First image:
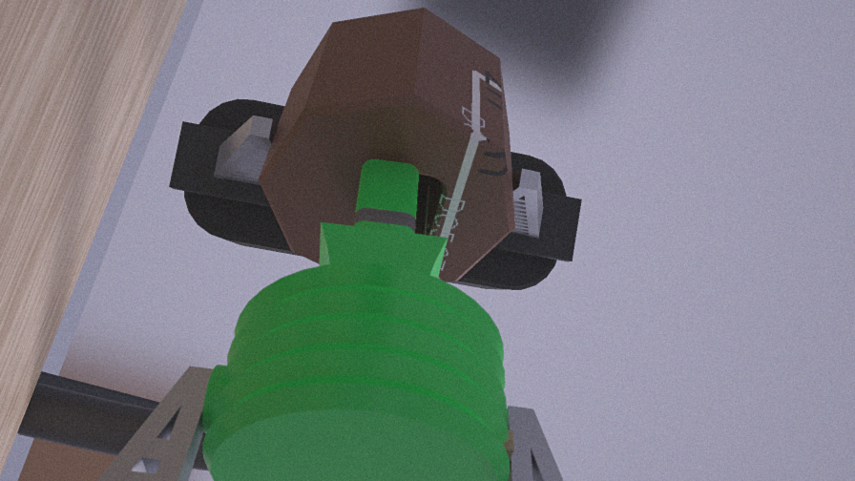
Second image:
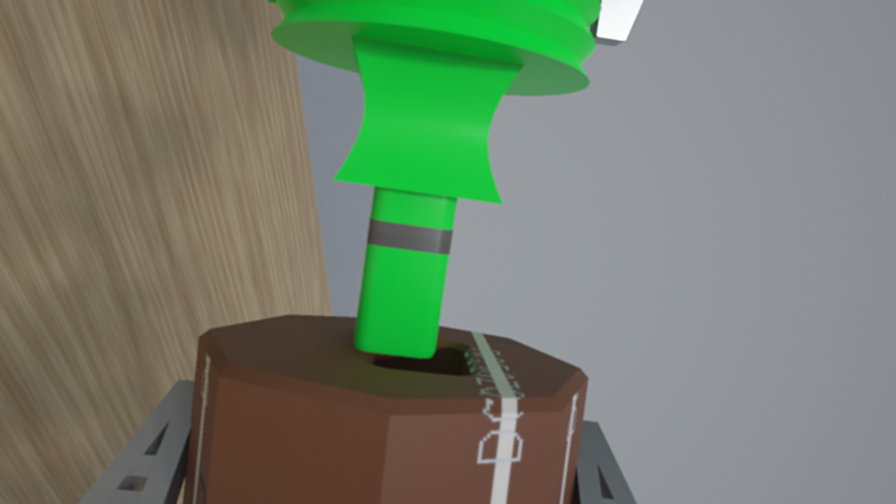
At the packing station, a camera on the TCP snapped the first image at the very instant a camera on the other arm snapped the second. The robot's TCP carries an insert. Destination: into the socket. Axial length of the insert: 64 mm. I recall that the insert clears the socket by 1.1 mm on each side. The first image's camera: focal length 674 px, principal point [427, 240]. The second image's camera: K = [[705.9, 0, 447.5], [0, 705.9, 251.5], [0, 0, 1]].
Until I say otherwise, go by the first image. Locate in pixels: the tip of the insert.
[387, 195]

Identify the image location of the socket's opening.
[404, 214]

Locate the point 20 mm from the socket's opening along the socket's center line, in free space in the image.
[396, 281]

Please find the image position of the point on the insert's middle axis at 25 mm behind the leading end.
[377, 285]

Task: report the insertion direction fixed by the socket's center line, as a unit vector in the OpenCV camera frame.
[0.05, -0.70, 0.72]

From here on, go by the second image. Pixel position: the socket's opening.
[422, 352]

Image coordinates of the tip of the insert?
[392, 338]

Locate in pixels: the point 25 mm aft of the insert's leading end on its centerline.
[415, 176]

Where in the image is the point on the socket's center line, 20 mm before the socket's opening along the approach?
[437, 217]

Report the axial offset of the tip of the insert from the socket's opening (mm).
0.7

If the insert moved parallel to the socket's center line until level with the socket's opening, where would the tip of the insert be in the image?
[392, 342]

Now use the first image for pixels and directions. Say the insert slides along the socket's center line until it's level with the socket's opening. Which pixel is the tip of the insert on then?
[387, 193]

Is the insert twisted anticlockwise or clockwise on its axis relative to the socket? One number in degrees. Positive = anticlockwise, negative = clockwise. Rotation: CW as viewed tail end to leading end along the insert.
3

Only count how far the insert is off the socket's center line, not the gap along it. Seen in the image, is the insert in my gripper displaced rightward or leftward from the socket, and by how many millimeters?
Leftward, 4.2 mm

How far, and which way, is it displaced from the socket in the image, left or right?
4.2 mm left

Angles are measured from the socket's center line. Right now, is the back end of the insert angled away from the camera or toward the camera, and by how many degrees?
Away from the camera, 2 degrees

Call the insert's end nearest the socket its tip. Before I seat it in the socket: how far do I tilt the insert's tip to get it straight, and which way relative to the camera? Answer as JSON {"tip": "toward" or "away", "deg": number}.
{"tip": "away", "deg": 2}

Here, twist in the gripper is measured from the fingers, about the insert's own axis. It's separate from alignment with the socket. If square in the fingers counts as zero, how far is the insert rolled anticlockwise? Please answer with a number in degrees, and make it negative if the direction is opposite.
0

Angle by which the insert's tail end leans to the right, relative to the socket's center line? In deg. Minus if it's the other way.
1

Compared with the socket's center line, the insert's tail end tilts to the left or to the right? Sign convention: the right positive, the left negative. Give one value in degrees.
1

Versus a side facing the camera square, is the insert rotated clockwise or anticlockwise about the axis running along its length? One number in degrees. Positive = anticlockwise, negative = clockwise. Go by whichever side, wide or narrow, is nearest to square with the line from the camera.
-1

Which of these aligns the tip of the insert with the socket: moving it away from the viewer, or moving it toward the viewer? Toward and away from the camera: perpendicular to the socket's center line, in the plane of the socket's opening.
away

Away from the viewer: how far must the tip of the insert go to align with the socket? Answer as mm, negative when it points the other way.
5.4

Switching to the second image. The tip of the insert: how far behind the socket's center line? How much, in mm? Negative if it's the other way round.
5.1
